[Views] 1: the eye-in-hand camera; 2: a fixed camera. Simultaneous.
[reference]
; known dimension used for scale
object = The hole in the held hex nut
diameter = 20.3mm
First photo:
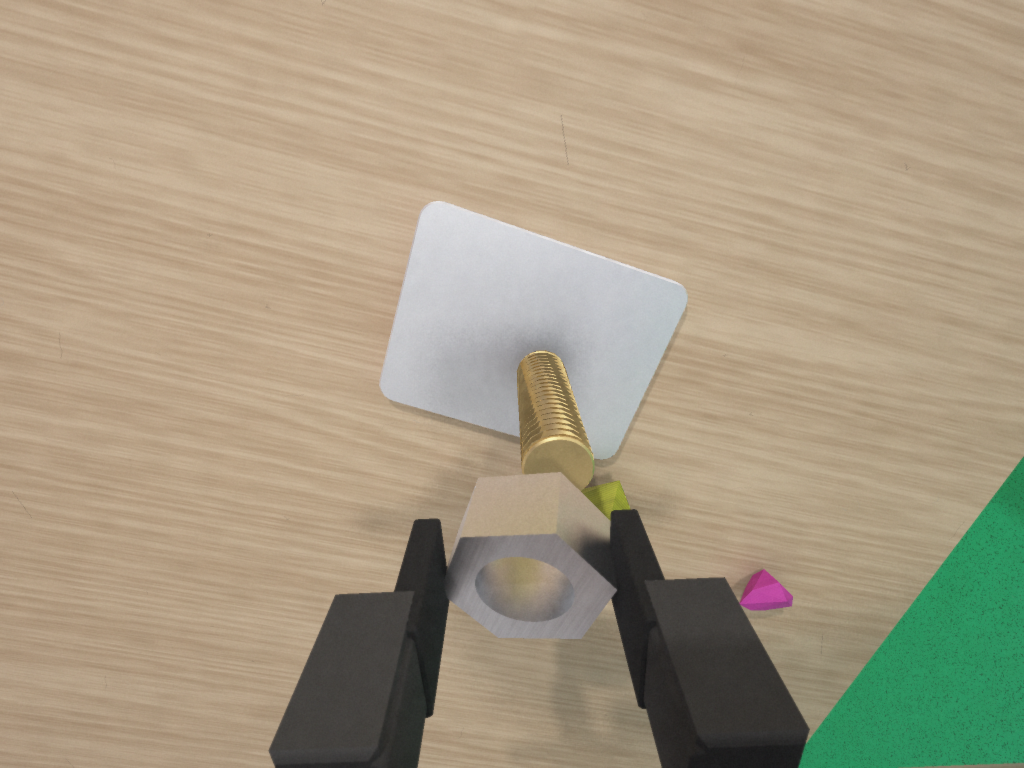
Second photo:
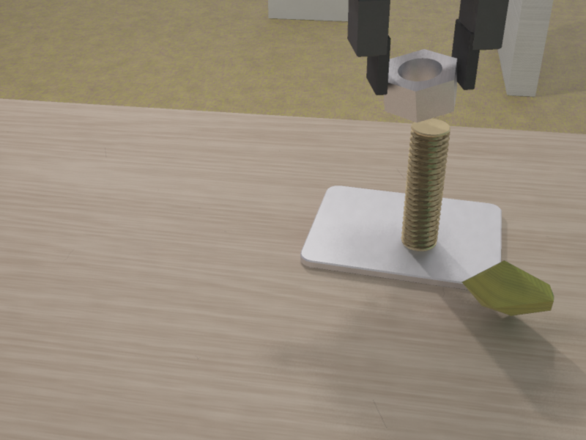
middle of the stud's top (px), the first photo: (558, 469)
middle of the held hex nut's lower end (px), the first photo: (532, 526)
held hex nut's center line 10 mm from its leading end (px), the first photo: (528, 562)
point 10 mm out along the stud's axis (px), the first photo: (562, 492)
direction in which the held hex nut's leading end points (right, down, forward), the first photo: [0.14, -0.50, 0.86]
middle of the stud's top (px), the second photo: (430, 126)
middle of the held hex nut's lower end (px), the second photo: (421, 100)
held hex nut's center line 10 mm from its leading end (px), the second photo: (420, 82)
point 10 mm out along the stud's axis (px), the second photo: (432, 107)
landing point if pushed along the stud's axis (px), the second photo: (418, 131)
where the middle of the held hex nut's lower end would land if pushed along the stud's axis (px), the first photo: (529, 485)

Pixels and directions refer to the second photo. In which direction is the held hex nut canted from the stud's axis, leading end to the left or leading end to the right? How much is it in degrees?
right, 6°

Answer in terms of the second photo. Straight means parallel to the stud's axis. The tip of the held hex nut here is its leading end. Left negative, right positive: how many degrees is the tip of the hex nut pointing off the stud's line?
6°

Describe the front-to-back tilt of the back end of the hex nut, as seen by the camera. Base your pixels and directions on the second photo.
Leaning toward the camera

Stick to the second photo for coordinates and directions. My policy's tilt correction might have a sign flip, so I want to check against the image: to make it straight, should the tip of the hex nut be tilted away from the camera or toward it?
The tip should be tilted toward the camera.

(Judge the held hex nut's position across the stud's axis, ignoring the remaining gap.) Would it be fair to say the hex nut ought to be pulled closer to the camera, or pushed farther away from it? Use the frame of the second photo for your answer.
pushed

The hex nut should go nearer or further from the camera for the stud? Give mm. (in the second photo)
Further, 6.7 mm.

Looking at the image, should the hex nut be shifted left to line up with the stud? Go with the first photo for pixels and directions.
No
